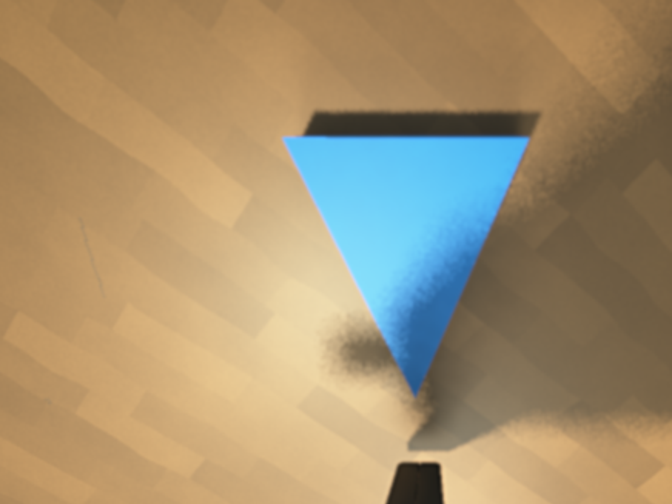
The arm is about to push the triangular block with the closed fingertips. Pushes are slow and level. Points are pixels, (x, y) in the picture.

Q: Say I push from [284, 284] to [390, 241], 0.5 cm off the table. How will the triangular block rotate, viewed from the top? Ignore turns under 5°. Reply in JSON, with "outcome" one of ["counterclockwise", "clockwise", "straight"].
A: {"outcome": "straight"}

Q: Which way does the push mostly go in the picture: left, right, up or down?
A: right
